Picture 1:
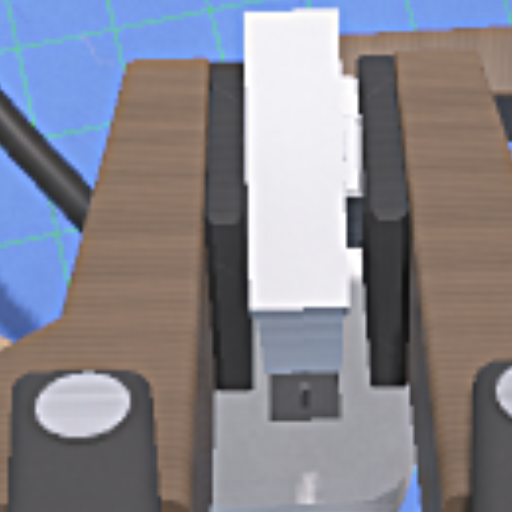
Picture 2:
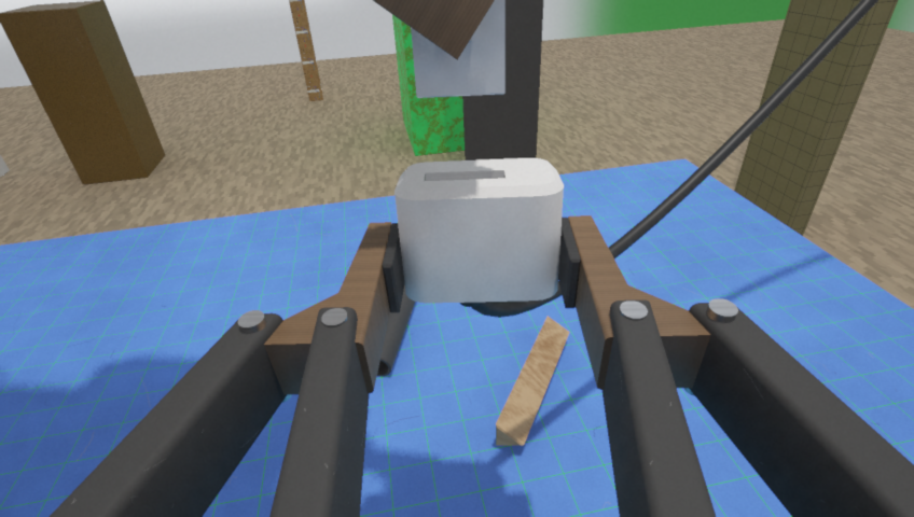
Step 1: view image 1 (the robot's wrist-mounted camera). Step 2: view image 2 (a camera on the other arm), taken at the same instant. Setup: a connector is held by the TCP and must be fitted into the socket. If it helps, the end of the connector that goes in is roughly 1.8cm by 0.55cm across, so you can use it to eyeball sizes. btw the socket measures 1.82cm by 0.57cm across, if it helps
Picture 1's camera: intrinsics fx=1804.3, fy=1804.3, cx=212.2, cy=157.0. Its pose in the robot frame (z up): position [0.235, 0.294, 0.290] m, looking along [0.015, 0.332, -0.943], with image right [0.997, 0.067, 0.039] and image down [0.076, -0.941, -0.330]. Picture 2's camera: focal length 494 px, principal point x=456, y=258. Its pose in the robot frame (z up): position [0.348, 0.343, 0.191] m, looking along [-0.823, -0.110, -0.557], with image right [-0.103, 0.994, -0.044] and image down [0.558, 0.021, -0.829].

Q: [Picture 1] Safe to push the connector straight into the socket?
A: Yes. It's lined up and straight, so slide it straight in.
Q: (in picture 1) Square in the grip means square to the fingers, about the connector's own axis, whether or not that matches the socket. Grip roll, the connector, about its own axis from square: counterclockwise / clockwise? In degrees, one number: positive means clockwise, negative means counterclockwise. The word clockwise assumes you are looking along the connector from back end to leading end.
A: 0
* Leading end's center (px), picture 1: x=299, y=253
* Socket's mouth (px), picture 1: x=302, y=311
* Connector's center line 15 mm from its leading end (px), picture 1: x=296, y=191
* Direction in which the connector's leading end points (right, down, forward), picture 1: [0.06, 0.32, 0.94]
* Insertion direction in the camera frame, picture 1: [0.06, 0.32, 0.94]
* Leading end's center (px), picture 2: x=461, y=93
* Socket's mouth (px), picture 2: x=464, y=175
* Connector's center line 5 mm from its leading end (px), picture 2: x=459, y=68
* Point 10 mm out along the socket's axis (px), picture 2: x=462, y=131
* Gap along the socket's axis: 17.7 mm
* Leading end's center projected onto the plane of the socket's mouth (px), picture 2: x=464, y=175
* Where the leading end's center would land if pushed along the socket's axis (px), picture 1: x=302, y=311
